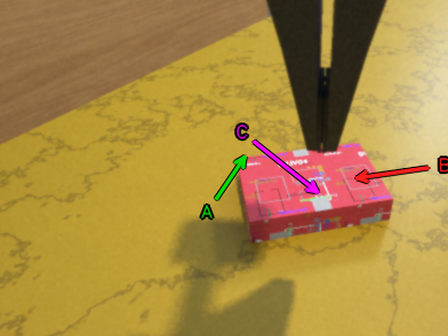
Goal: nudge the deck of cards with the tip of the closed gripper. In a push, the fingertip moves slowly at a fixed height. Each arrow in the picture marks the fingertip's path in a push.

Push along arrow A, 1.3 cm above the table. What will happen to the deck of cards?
It slides, and turns clockwise by about 15° (seen from above).
